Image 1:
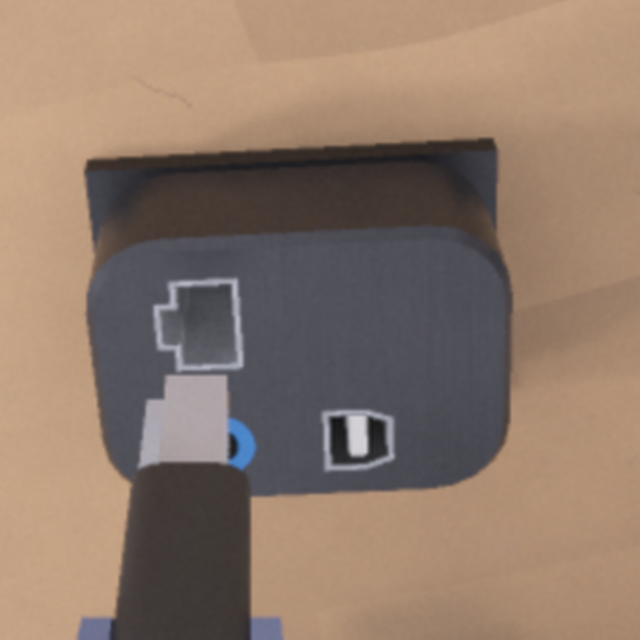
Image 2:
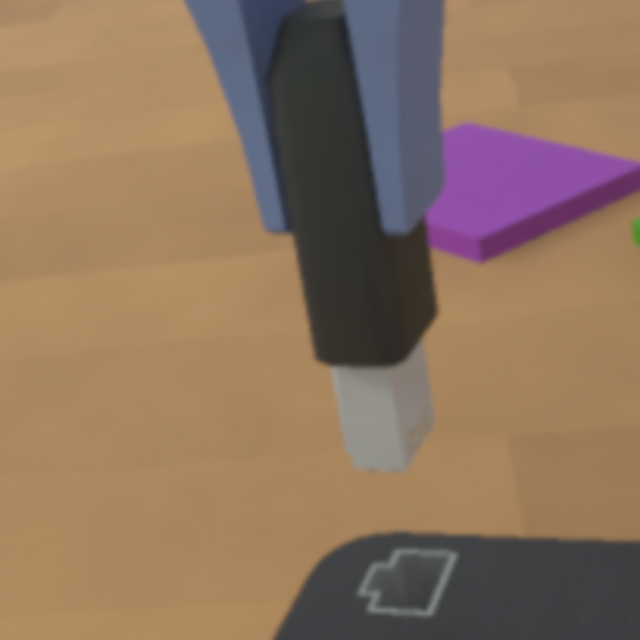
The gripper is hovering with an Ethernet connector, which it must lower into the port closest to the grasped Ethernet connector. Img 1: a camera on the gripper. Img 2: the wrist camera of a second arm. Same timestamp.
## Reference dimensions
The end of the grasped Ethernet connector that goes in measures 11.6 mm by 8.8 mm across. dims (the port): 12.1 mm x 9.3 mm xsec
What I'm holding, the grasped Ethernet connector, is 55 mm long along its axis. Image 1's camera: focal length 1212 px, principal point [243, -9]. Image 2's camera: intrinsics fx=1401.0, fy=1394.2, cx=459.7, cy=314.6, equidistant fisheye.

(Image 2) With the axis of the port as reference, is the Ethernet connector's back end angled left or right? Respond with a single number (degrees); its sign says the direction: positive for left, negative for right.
0
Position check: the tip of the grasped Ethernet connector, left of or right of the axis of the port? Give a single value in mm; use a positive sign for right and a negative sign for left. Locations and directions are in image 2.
1
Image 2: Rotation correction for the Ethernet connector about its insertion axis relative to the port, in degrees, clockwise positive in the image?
-3
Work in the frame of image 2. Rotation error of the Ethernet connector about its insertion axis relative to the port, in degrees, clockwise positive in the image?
+3
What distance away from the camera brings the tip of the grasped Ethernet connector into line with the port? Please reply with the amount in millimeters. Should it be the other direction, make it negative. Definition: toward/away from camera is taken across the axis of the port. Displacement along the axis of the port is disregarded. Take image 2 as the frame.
-2
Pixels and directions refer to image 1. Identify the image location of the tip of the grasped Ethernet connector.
[197, 416]
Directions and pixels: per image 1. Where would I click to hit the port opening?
[206, 325]
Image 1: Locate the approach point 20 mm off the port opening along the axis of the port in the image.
[200, 438]
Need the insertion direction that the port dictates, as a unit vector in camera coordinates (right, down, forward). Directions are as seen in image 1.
[0.01, -0.37, 0.93]
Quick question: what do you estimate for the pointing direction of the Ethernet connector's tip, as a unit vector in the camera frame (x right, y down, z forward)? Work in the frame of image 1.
[0.01, -0.37, 0.93]
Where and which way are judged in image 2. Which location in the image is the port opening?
[413, 581]
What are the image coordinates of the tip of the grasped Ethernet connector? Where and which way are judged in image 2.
[395, 446]
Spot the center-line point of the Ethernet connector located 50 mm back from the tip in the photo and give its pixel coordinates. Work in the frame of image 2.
[333, 50]
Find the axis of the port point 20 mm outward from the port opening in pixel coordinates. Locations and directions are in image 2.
[391, 449]
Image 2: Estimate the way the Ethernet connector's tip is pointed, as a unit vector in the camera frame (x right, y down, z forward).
[0.12, 0.90, 0.42]
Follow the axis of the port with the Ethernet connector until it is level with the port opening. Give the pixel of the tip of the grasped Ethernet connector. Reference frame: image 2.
[416, 571]
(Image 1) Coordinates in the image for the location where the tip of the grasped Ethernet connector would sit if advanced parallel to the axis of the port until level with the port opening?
[204, 311]
